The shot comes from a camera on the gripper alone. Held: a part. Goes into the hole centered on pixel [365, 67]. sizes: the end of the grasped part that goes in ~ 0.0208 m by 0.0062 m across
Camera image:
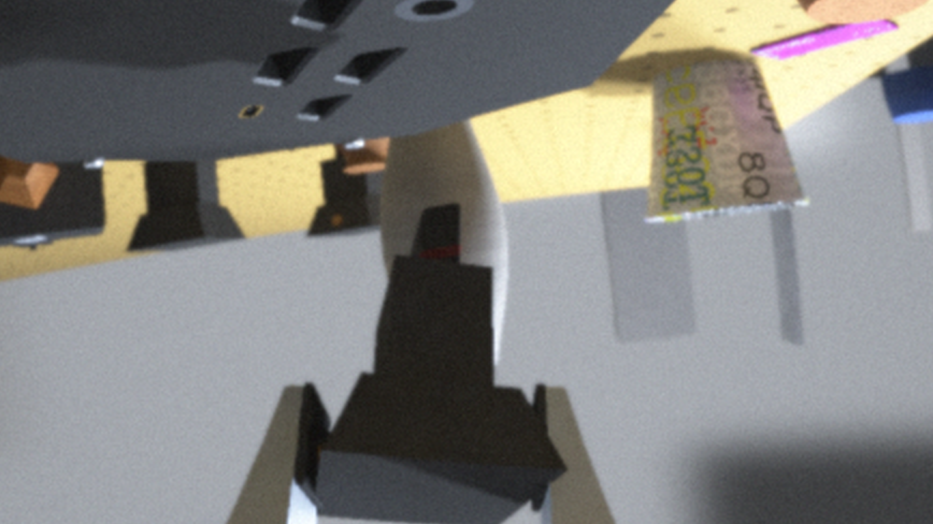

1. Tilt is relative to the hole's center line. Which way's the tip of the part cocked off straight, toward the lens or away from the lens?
Away
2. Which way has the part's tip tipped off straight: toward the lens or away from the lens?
Away from the lens, by 32°.
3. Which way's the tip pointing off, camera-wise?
Away from the camera.
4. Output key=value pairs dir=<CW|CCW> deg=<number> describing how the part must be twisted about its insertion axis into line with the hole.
dir=CW deg=12
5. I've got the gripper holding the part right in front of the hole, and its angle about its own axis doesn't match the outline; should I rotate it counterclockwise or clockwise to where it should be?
Rotate it 12° clockwise.
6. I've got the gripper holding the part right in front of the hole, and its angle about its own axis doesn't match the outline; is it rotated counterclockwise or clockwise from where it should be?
It's rotated 12° counterclockwise from where it should be.
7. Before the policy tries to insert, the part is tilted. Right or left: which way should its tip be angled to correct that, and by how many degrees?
Left, 8 degrees
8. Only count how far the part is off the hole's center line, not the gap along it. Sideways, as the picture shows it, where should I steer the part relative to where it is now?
Further left
